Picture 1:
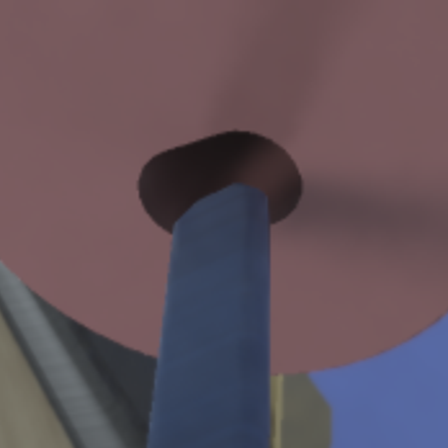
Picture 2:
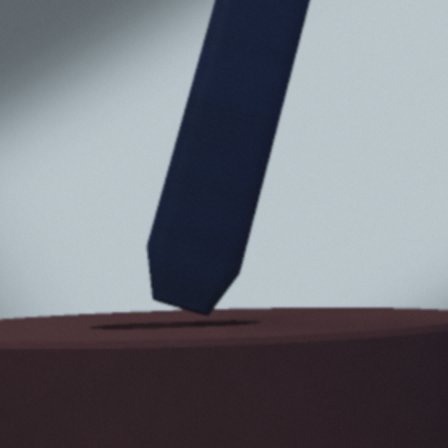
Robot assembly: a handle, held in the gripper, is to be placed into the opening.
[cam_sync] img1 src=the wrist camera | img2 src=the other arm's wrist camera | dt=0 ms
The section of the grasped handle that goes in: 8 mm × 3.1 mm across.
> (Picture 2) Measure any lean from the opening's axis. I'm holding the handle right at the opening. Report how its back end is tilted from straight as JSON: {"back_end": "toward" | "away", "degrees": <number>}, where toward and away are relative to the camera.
{"back_end": "away", "degrees": 10}

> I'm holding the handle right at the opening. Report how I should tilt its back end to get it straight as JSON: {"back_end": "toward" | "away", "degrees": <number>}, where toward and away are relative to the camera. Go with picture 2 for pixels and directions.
{"back_end": "toward", "degrees": 10}

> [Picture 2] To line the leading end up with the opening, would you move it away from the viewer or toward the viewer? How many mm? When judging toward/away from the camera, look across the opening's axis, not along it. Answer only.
0.5 mm away
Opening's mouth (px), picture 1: (218, 187)
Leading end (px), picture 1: (222, 201)
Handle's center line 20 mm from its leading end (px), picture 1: (216, 298)
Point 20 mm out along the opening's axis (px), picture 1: (153, 341)
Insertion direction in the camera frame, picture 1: [0.31, -0.49, 0.81]
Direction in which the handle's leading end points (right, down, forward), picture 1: [0.11, -0.26, 0.96]
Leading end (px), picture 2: (180, 307)
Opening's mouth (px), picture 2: (175, 324)
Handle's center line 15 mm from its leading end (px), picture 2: (226, 134)
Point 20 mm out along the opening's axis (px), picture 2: (166, 81)
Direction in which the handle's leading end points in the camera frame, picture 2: [-0.27, 0.92, -0.27]
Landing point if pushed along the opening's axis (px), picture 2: (181, 324)
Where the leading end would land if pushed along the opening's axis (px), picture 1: (226, 191)

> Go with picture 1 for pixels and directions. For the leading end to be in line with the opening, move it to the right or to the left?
Left
